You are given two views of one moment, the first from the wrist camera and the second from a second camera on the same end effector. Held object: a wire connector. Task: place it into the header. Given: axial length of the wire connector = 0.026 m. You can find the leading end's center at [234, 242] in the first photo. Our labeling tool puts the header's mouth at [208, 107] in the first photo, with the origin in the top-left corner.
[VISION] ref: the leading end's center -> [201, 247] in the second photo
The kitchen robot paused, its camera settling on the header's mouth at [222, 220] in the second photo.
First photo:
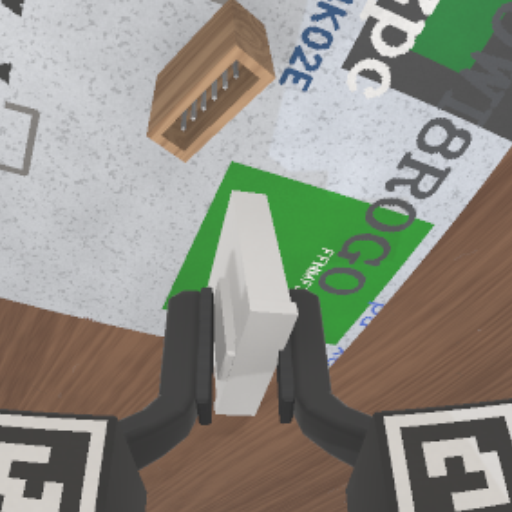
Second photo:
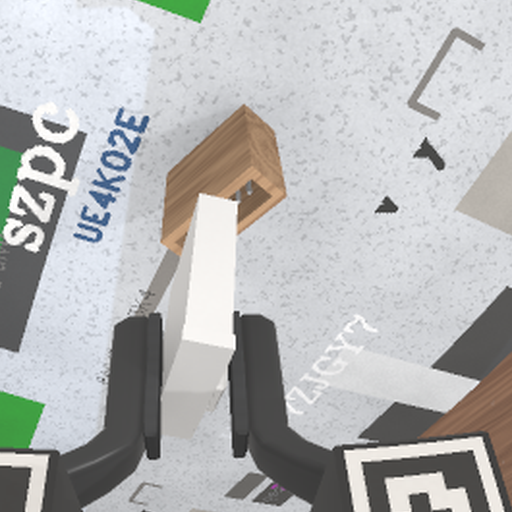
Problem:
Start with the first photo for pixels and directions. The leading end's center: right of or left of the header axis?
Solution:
Right
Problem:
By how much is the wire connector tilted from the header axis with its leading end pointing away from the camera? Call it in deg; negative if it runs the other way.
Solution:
+4
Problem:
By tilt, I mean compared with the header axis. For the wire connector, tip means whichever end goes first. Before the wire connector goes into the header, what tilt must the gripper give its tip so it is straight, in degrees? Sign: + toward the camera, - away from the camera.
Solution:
+4°
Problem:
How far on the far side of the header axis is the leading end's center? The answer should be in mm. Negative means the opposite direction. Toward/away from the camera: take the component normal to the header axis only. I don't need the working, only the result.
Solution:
+12.4
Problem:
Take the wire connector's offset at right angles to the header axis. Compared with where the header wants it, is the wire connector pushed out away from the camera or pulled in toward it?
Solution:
Pushed out
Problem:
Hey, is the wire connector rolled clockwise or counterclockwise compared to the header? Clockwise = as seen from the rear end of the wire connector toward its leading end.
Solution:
Counterclockwise
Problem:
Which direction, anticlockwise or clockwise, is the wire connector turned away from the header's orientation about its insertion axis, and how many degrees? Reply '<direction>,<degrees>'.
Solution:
anticlockwise,30
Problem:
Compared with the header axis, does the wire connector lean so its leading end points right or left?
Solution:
Left
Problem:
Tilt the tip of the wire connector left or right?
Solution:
Right
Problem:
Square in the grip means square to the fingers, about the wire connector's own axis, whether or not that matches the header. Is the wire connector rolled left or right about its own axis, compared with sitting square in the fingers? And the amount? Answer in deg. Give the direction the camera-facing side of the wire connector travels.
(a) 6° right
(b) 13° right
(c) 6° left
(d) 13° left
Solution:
b
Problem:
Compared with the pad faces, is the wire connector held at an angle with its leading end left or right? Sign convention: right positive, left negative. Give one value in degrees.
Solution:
-5
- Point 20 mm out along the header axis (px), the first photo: [208, 172]
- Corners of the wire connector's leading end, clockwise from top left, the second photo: [199, 191], [237, 200], [203, 295], [170, 288]
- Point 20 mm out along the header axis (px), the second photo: [224, 292]
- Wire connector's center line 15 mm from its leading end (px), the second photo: [194, 324]
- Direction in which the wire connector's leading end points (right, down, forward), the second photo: [0.10, -0.68, 0.72]
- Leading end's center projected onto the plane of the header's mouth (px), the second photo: [202, 166]
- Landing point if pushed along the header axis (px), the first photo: [231, 161]
